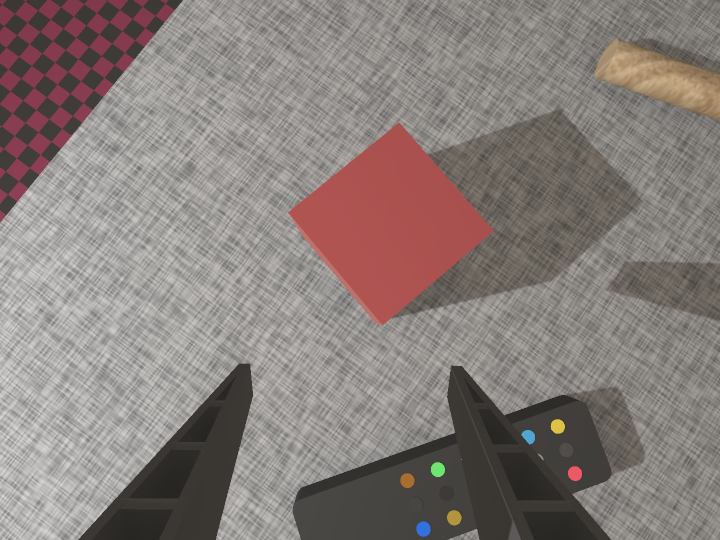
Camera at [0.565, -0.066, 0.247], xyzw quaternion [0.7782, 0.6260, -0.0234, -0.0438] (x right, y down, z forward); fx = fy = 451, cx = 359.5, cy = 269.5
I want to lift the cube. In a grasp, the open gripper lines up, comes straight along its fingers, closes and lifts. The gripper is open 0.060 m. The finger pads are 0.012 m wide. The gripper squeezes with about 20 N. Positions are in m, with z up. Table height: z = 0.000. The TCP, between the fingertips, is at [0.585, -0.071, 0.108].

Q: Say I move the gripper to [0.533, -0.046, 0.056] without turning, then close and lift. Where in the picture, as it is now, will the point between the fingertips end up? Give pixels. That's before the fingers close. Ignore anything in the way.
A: [382, 229]

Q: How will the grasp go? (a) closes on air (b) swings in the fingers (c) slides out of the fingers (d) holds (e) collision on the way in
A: e
